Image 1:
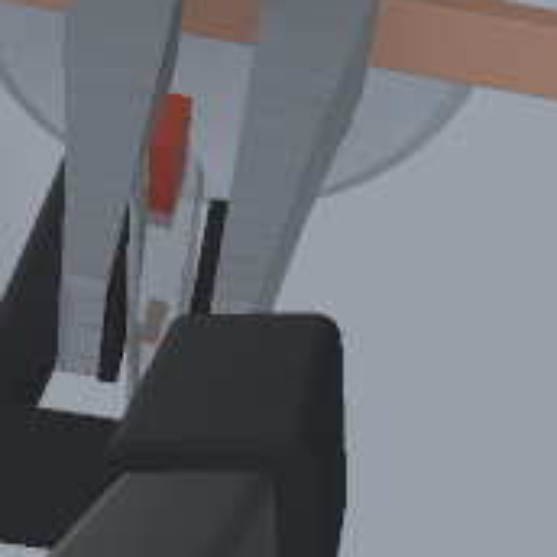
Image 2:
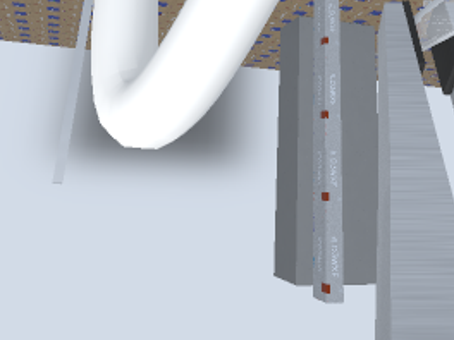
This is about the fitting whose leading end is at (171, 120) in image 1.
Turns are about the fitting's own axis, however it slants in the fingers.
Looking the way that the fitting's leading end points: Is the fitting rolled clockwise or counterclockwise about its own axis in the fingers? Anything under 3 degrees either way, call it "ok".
counterclockwise
